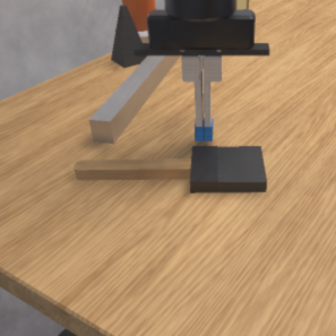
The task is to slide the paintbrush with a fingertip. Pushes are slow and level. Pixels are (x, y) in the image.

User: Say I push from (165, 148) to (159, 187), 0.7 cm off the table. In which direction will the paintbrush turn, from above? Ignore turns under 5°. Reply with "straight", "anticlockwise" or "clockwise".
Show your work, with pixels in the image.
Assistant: In the image, it goes mostly down.
The center of mass is at (194, 168).
The push's line passes left of the center of mass.
Pushing down, left of the center of mass, turns it counterclockwise.
Answer: anticlockwise
